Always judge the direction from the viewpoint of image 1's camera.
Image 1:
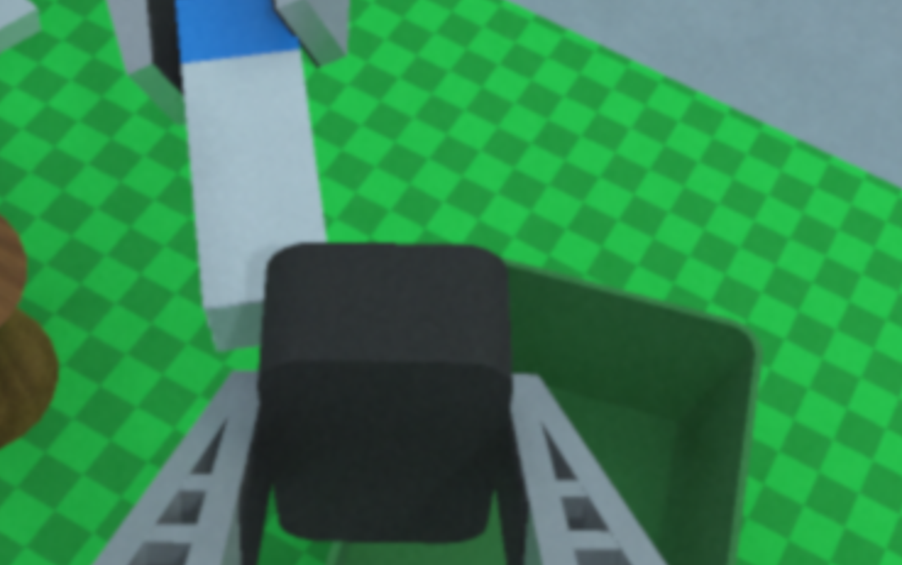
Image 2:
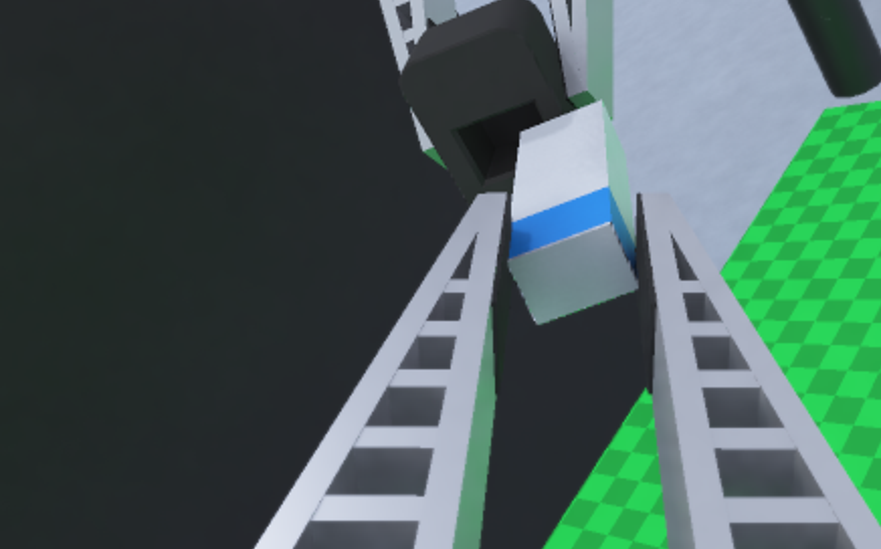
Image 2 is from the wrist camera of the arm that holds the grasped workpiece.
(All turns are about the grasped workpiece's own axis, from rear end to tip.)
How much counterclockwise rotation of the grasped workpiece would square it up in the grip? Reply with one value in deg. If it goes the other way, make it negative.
23

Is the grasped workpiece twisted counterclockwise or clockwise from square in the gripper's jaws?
Clockwise
